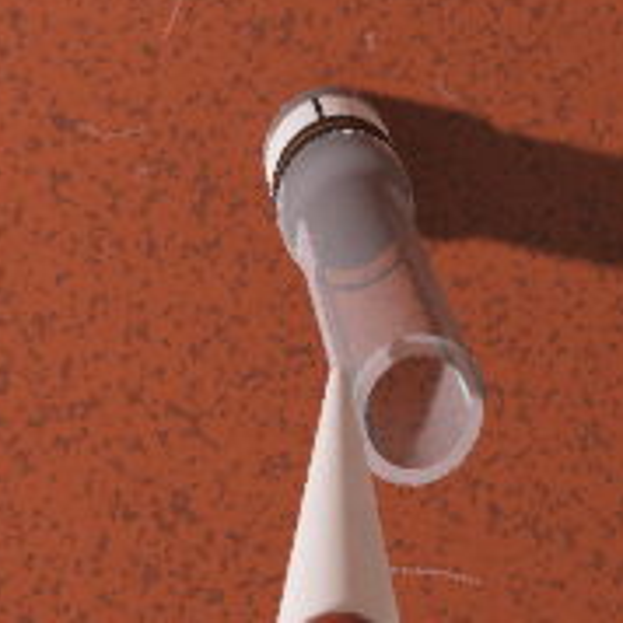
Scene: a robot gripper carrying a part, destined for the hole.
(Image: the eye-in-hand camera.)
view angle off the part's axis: 30°

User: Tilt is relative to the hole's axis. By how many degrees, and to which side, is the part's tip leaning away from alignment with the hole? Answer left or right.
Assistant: 9 degrees, right

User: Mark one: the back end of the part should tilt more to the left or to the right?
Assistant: right
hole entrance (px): [417, 411]
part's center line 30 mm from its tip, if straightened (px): [399, 591]

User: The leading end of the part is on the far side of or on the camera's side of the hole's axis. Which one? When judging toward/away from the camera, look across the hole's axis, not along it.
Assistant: camera's side

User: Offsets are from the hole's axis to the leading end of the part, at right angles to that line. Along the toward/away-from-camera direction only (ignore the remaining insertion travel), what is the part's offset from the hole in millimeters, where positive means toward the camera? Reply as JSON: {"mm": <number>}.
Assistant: {"mm": 10}
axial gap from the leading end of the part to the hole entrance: 7 mm
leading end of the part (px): [340, 377]
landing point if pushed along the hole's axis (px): [329, 337]
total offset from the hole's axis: 12 mm
